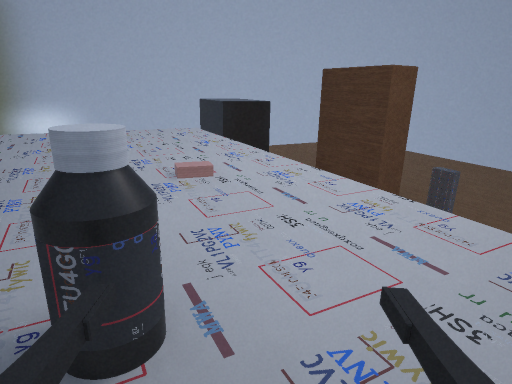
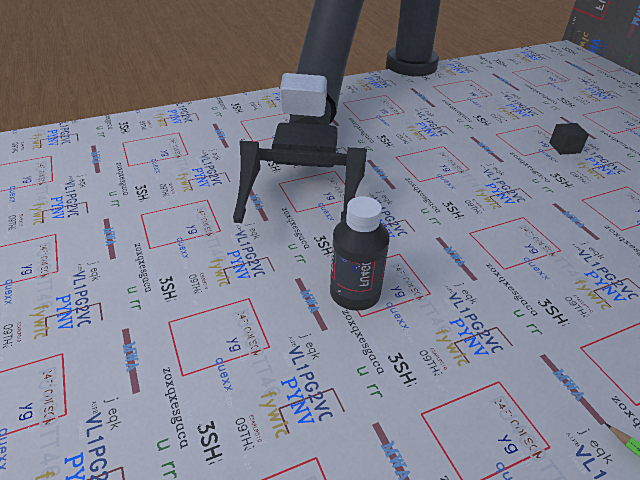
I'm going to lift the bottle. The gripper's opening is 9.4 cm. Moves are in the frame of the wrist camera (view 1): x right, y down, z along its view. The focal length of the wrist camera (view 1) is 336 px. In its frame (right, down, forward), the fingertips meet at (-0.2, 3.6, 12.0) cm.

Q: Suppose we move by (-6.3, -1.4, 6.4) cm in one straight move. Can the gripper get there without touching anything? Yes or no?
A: No

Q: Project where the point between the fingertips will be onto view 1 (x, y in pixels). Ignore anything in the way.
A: (136, 232)

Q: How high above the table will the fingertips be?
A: 4.3 cm
